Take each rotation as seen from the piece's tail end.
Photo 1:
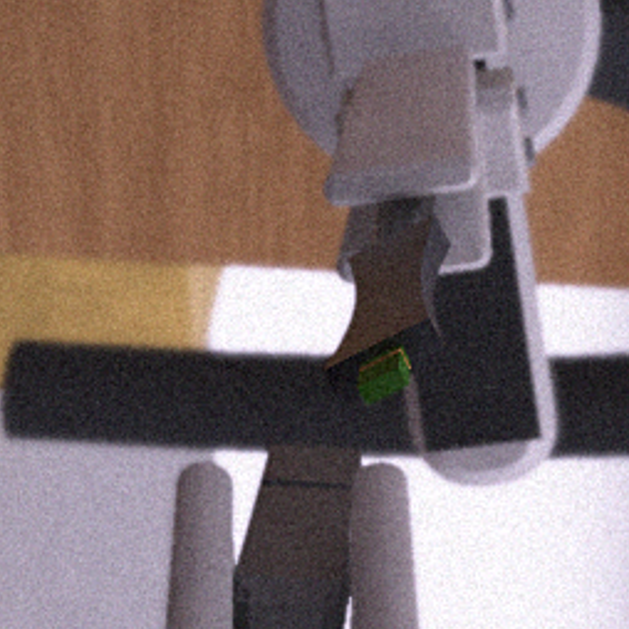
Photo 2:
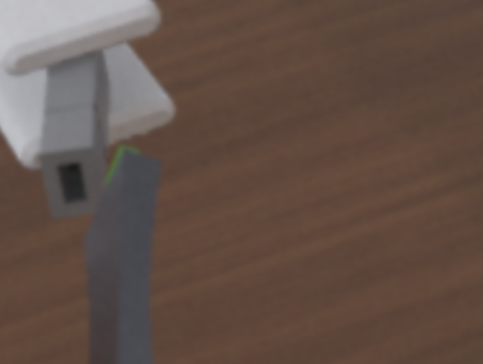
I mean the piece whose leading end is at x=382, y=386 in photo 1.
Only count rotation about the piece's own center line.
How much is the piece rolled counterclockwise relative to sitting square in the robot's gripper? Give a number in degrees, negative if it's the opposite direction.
-19
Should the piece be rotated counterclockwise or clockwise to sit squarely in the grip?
Counterclockwise
